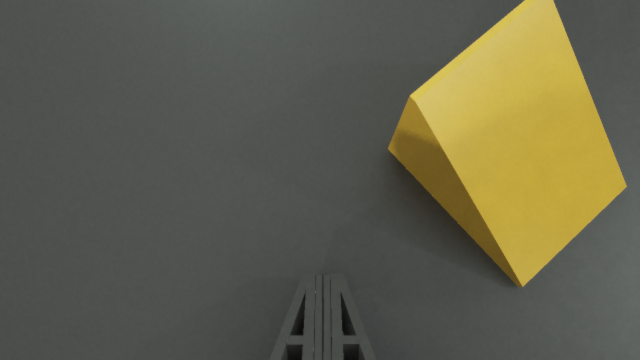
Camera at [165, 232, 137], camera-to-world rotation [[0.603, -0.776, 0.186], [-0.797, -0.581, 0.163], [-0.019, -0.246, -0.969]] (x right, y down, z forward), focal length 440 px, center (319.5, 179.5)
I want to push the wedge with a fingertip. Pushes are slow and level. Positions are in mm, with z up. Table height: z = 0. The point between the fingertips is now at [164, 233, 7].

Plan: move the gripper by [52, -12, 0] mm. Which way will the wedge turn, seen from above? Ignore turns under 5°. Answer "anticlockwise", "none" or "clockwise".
none

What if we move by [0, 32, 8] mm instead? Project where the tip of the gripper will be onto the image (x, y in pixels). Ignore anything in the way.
[233, 219]

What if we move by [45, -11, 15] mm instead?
[455, 176]

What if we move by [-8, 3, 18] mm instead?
[295, 308]

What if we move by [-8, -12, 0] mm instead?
[338, 340]
